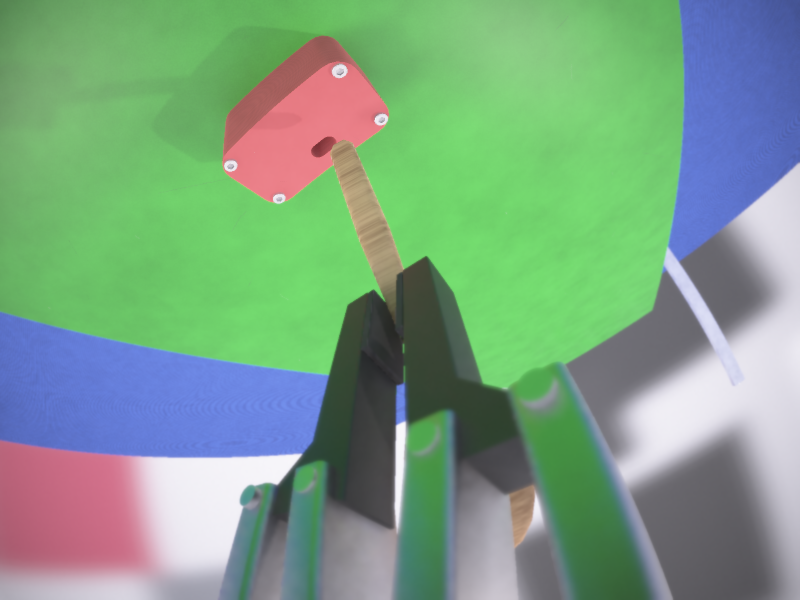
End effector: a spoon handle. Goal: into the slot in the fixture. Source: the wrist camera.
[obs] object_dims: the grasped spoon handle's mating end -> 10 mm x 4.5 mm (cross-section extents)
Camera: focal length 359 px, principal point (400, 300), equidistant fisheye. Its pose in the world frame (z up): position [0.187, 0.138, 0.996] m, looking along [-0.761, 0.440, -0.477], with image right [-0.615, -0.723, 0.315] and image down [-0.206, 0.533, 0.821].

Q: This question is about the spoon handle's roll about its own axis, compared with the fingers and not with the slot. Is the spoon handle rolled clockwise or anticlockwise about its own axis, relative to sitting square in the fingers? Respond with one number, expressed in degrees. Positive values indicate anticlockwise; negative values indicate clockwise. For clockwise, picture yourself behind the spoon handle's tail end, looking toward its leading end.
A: -10.3

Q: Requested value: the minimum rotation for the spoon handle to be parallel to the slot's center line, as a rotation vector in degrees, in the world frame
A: [0, 0, 0]

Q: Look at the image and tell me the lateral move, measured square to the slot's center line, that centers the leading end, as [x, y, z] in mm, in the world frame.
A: [-5.1, 11.2, 0.0]

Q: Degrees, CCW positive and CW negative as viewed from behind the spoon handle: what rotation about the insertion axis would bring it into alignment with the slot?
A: 10.3°

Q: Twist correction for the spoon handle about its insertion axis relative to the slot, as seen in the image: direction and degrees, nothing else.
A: counterclockwise 10.3°
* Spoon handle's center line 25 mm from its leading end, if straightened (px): (354, 182)

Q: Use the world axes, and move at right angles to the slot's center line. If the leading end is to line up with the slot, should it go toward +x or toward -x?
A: -x
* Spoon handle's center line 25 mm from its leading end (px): (354, 182)
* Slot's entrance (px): (323, 147)

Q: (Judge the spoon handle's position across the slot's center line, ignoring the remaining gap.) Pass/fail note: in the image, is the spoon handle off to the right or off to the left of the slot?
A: Off to the right

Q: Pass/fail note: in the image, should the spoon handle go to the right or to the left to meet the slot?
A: To the left
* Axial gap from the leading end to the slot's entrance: 17.1 mm
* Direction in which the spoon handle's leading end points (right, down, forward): [-0.32, -0.82, 0.48]

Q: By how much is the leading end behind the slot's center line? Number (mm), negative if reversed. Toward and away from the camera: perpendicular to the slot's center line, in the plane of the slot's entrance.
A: -10.3

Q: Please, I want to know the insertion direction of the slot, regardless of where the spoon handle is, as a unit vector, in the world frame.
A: [0.00, 0.00, -1.00]
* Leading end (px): (339, 144)
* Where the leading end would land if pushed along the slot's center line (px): (331, 123)
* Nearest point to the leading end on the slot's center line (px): (330, 168)
